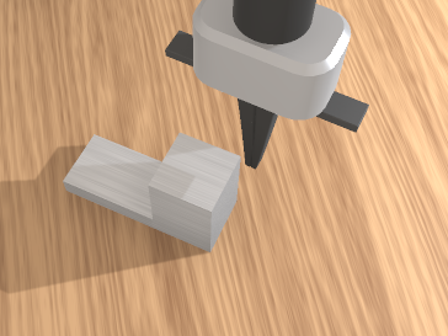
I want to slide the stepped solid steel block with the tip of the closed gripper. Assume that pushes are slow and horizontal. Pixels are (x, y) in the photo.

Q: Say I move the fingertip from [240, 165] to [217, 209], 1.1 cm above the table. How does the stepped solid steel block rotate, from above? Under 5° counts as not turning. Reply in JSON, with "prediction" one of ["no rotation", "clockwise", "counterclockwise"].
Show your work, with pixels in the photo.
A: In the photo, it goes mostly down.
The center of mass is at [175, 190]. Projected to the push's height, it's at [175, 199].
The push's line passes right of the center of mass.
Pushing down, right of the center of mass, turns it clockwise.
Answer: {"prediction": "clockwise"}
